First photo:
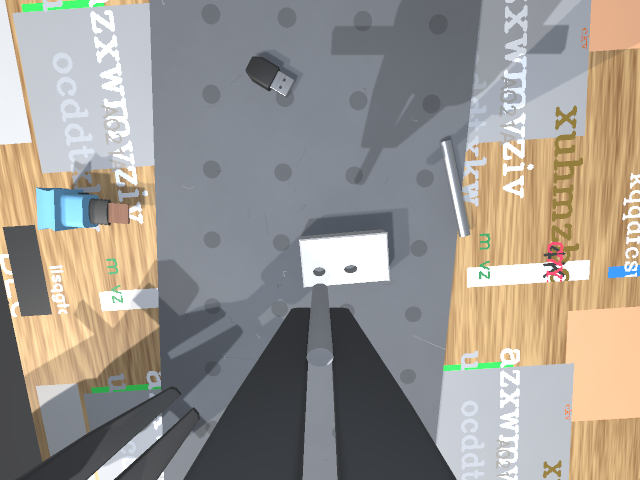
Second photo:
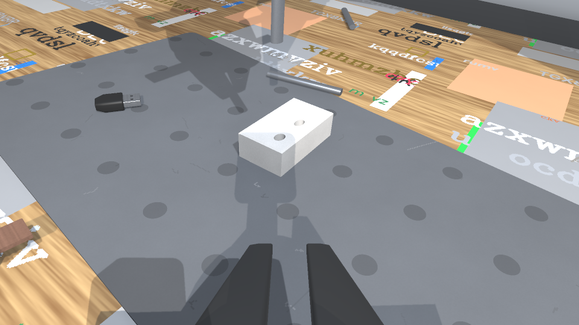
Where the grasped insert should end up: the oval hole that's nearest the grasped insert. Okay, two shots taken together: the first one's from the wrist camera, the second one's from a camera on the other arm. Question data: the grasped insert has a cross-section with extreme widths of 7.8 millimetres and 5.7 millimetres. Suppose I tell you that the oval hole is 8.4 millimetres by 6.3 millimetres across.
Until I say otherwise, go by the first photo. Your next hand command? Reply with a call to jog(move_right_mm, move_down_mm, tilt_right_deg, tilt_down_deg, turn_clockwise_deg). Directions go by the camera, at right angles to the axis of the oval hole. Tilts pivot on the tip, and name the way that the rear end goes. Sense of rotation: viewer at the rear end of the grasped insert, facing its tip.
jog(-0.5, 5.4, 0, 0, -4)
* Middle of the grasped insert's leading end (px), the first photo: (320, 288)
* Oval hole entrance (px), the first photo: (319, 271)
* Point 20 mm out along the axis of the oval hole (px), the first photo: (319, 279)
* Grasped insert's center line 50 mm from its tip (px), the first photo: (320, 331)
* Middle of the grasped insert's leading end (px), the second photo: (276, 41)
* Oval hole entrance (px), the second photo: (279, 137)
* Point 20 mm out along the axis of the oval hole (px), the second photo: (281, 108)
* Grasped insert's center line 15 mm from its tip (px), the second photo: (277, 12)
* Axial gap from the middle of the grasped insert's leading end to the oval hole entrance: 0.0581 m
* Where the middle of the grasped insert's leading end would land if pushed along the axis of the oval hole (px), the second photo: (273, 133)
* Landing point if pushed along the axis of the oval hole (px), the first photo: (320, 263)
